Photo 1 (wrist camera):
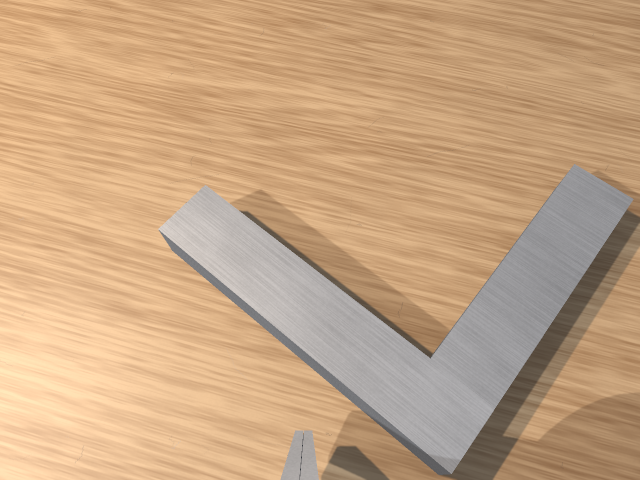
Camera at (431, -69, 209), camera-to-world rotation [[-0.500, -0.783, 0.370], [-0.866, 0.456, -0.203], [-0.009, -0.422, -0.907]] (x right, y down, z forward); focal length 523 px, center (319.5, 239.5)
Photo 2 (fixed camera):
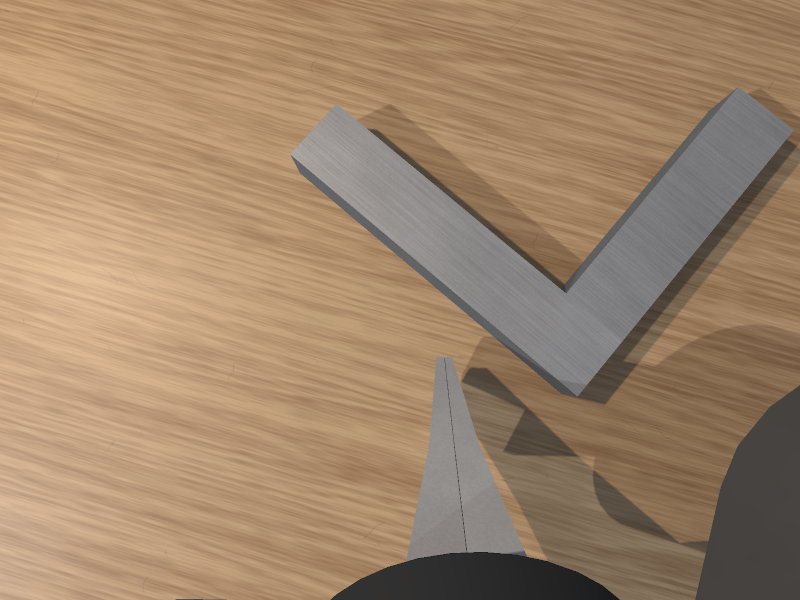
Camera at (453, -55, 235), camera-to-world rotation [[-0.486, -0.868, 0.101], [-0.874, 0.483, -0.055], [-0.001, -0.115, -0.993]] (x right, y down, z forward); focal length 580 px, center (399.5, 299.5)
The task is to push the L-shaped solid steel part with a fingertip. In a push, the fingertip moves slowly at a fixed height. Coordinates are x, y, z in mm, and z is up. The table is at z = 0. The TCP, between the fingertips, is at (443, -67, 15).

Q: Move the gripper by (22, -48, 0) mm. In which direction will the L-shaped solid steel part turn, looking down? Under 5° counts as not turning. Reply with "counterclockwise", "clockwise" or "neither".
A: neither

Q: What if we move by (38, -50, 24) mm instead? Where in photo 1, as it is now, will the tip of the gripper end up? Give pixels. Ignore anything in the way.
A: (371, 268)

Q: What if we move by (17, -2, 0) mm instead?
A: (285, 402)
